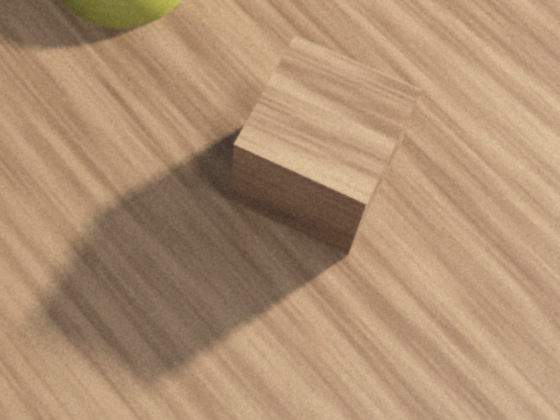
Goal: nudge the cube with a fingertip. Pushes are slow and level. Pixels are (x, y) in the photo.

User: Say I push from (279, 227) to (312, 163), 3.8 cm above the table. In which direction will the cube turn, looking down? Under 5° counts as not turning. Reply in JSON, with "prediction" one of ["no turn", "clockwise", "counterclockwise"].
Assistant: {"prediction": "no turn"}
